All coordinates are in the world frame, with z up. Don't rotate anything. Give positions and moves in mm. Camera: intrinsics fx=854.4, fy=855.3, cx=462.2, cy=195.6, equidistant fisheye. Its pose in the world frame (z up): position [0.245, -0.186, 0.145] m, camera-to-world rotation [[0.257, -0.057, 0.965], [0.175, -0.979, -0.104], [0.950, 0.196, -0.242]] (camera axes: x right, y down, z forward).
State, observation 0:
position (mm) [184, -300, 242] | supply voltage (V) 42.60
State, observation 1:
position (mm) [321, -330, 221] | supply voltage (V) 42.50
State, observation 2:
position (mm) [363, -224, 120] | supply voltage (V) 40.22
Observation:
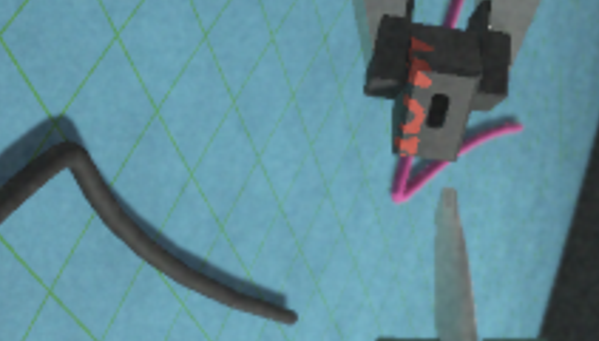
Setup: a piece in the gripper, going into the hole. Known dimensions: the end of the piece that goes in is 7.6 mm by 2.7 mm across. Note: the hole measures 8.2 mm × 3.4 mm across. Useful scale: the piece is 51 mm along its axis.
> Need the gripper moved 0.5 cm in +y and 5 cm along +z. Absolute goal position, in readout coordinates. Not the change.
[363, -219, 170]

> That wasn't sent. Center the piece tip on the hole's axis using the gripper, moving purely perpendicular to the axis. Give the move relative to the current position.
[0, 0, 0]
